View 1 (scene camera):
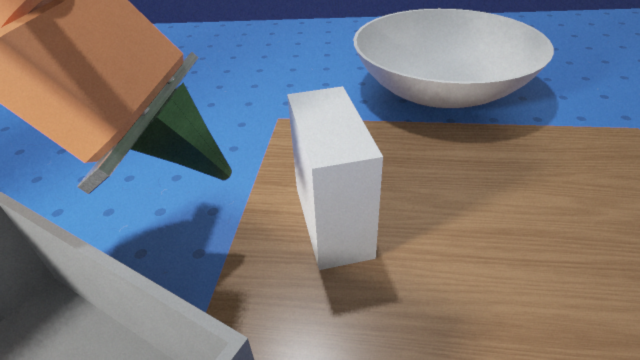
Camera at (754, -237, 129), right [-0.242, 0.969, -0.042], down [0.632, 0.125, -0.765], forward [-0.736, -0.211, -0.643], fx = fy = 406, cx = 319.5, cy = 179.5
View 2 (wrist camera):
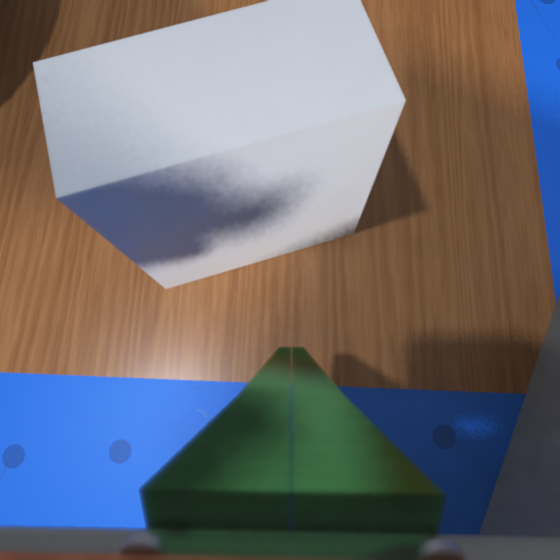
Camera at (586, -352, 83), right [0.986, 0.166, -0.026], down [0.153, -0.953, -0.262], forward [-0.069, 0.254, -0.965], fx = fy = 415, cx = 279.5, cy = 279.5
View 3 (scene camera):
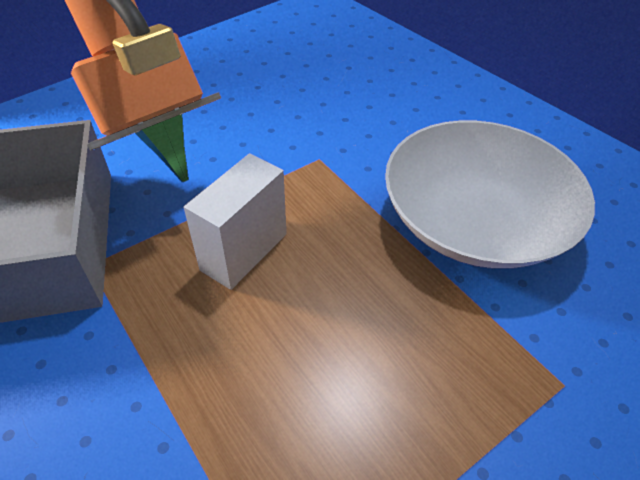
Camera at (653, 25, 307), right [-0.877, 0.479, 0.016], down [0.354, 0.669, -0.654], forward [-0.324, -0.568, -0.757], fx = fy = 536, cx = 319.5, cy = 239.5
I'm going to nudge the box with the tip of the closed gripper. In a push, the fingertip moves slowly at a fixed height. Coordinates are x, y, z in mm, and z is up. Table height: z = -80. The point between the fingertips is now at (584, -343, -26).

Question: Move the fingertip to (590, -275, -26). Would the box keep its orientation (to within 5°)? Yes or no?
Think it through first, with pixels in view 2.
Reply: The push goes from (291, 354) to (344, 131).
In view 2, it goes mostly up.
The center of mass is at (236, 171). Projected to the push's height, it's at (230, 148).
The push's line passes right of the center of mass.
Pushing up, right of the center of mass, turns it counterclockwise.
Answer: No

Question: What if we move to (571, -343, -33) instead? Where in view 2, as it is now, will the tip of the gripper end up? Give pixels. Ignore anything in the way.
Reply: (243, 348)

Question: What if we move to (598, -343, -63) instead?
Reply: (330, 370)

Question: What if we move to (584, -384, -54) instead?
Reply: (269, 501)

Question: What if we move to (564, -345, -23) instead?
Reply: (212, 349)

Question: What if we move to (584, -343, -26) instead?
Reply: (291, 356)

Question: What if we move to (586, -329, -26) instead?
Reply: (306, 302)

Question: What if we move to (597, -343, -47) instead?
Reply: (333, 367)
